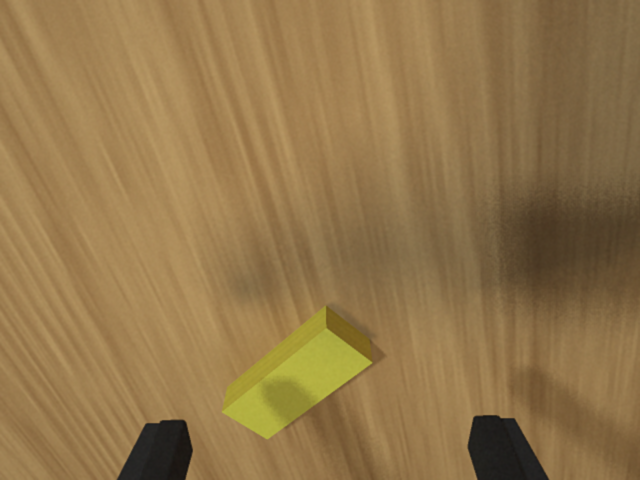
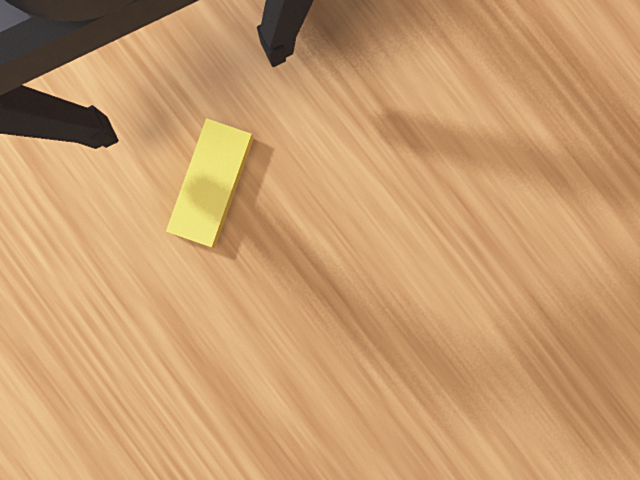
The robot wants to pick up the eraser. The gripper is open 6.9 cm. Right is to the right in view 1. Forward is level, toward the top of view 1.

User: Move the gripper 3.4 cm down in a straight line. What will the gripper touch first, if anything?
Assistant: Nothing
